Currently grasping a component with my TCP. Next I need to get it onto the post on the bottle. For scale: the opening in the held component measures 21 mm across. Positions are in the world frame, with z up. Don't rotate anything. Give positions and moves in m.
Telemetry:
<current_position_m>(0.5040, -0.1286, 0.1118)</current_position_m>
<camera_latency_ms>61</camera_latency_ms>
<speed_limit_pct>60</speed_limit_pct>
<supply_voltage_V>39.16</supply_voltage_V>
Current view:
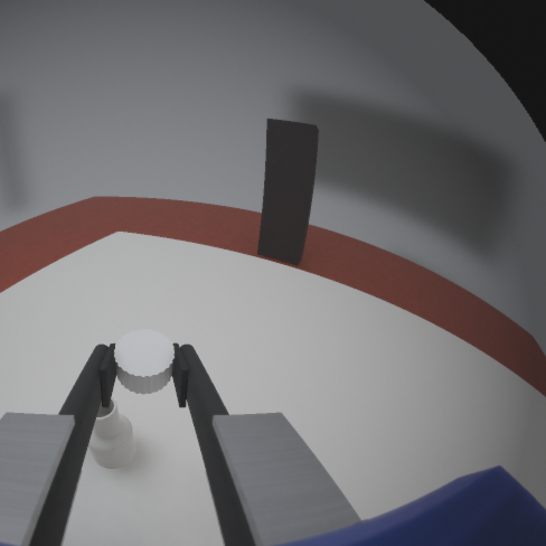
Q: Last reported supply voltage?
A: 39.16 V
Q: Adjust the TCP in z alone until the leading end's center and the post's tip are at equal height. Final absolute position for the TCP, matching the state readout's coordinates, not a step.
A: (0.5040, -0.1286, 0.0685)
